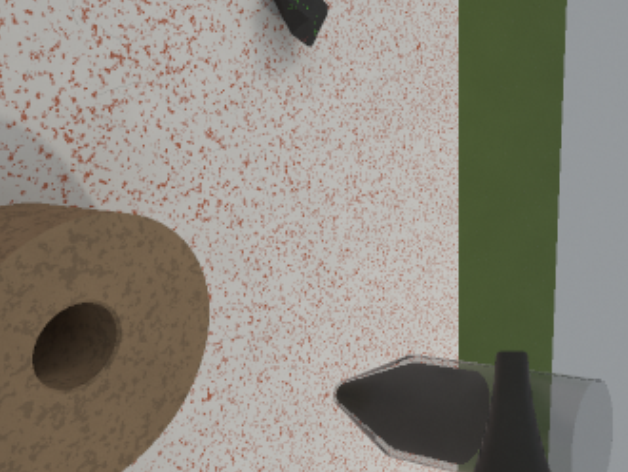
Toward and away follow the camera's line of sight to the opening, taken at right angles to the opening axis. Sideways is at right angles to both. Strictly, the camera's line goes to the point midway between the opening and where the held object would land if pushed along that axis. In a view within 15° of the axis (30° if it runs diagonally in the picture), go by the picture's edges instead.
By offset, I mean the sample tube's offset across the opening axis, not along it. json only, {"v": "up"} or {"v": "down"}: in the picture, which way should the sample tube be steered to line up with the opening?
{"v": "down"}
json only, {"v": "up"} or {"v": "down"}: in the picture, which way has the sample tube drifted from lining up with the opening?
{"v": "up"}
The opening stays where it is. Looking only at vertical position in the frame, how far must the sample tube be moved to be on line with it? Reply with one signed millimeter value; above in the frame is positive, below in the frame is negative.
-1.3 mm
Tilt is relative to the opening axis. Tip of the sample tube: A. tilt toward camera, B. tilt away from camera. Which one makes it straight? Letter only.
A
